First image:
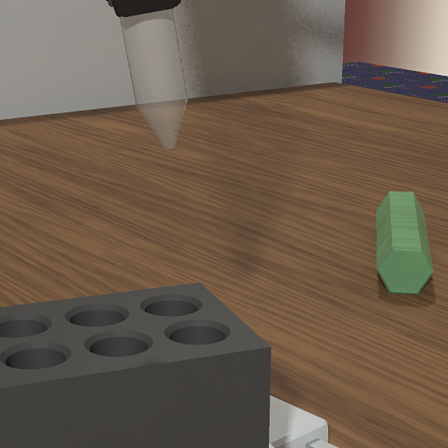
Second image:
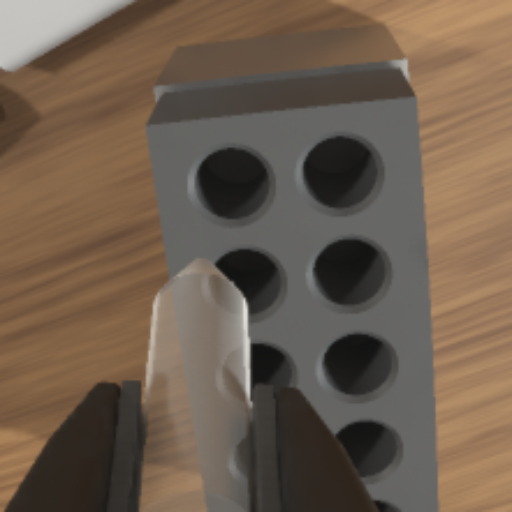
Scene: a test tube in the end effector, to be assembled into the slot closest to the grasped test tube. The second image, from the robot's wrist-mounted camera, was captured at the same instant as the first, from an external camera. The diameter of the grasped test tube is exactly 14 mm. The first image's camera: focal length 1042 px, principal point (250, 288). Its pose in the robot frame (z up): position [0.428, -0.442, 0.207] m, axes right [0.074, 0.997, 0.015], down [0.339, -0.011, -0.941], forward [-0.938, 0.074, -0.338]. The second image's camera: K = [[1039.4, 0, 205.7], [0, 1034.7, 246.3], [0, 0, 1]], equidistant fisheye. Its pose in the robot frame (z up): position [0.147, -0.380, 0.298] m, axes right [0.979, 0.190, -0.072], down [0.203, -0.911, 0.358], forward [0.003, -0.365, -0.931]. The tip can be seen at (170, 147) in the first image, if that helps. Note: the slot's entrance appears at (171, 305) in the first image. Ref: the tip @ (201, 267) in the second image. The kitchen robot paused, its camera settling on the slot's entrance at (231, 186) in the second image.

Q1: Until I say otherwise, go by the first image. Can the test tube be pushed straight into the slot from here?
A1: No. Tilt the test tube's tail end 9° right and 5° away from the camera, pivoting on its tip. Move the test tube 2.7 mm toward the camera. Then guide it straight in.
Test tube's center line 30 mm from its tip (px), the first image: (150, 37)
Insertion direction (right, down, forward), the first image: [-0.01, 0.94, 0.34]
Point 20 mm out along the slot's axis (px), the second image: (226, 219)
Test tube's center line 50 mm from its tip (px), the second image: (194, 489)
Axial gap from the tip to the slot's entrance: 45.0 mm
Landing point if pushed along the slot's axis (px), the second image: (218, 182)
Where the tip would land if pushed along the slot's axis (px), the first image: (171, 301)

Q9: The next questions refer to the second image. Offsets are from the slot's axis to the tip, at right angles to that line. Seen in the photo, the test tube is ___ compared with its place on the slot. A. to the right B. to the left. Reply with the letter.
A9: B

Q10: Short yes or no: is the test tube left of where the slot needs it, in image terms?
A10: Yes
